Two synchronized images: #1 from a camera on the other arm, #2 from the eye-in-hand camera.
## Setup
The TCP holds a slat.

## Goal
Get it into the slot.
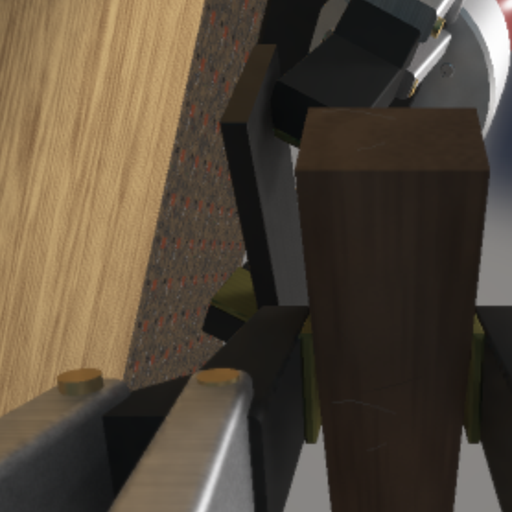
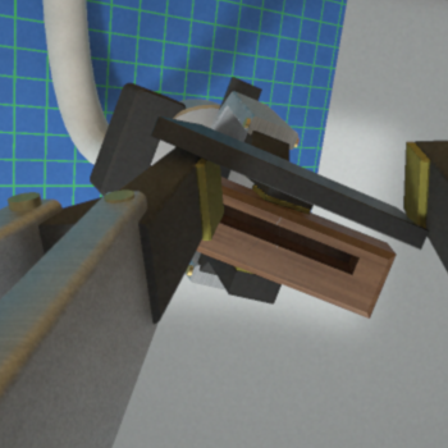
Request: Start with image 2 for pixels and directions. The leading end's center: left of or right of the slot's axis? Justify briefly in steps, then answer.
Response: Leading end at (296, 173), slot at (263, 230)
Gap along the axis ≈ 12.3 mm
Pushed straight in, it lands at (297, 170)
Its miss has a component of 34.1 px right
Scale that way ≈ 3.05 px/mm
Offset = 34.1 / 3.05 = 11.2 mm
Answer: Right
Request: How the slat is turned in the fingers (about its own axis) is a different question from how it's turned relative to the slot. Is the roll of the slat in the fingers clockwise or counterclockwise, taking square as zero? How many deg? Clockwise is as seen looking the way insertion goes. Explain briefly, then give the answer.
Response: Across its leading end, its midline runs from (198, 131) to (393, 214)
Square in the fingers, that would run from (190, 175) to (402, 170)
So it's rolled about 24° clockwise
Answer: 24° clockwise
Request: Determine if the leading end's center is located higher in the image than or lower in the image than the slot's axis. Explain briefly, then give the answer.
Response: Leading end at (296, 173), slot at (263, 230)
Gap along the axis ≈ 12.3 mm
Pushed straight in, it lands at (297, 170)
Its miss has a component of 59.3 px up in the image
Scale that way ≈ 3.03 px/mm
Offset = 59.3 / 3.03 = 19.6 mm
Answer: Higher
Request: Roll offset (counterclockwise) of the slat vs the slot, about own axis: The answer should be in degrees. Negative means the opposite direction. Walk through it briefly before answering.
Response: Across its leading end, its midline runs from (198, 131) to (393, 214)
Matched to the slot, that would run from (197, 133) to (394, 212)
So it's rolled about 1° clockwise
Answer: -1
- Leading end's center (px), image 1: (262, 279)
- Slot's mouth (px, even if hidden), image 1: (373, 304)
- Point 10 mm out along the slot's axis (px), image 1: (374, 272)
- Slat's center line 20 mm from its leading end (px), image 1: (275, 225)
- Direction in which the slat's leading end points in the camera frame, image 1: [0.00, 0.69, -0.73]
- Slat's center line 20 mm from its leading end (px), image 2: (293, 177)
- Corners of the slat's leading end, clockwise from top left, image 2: (201, 124), (397, 207), (390, 221), (195, 138)
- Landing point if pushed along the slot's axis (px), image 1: (253, 318)
